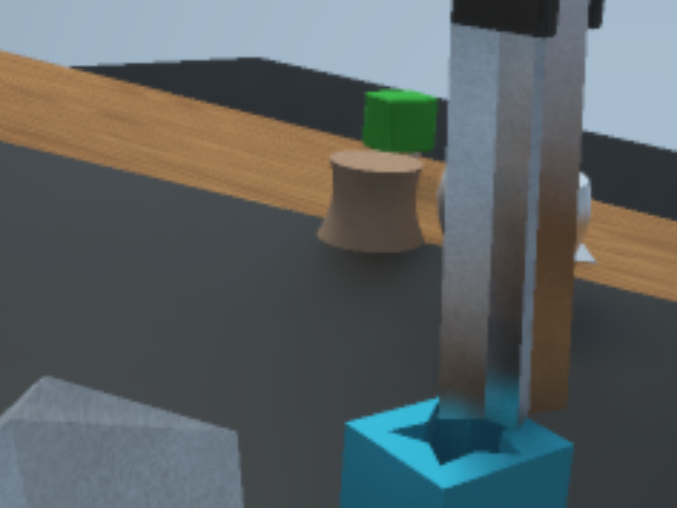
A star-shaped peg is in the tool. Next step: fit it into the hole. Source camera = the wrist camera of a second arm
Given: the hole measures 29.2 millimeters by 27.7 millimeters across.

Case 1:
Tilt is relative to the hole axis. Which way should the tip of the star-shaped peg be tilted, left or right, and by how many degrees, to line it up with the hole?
Left, 4 degrees
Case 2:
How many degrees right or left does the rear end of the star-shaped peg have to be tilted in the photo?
4° right.
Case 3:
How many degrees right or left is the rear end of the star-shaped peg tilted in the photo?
4° left.
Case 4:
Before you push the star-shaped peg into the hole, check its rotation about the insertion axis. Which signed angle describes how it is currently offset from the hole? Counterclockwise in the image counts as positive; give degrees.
+28°
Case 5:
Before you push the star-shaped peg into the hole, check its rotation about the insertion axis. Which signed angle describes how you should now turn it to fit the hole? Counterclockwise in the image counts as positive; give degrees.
-28°
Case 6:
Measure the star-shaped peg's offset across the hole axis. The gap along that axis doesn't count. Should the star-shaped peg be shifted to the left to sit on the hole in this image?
Yes
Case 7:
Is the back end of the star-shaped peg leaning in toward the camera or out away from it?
away
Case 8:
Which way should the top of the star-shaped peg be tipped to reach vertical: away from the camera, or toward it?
toward
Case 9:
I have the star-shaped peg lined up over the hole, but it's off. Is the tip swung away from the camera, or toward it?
Toward the camera.
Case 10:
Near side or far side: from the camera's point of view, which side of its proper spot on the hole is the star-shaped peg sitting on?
Far side
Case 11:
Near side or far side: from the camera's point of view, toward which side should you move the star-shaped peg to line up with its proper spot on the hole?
Near side
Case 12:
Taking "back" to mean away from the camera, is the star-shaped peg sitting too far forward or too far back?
too far back
